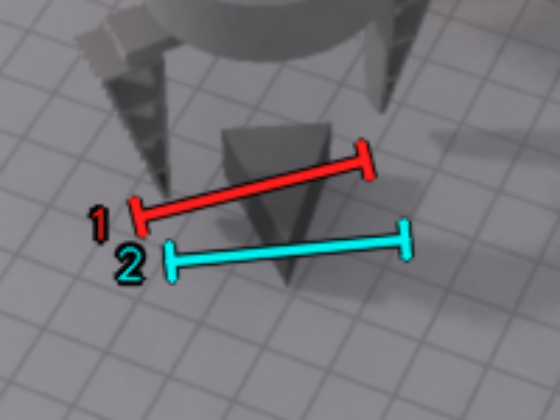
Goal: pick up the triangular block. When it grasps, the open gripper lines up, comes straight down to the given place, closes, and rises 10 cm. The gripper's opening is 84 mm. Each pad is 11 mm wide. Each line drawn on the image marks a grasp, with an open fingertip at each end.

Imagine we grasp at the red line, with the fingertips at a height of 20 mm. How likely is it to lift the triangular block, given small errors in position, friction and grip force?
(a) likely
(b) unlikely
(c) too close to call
a
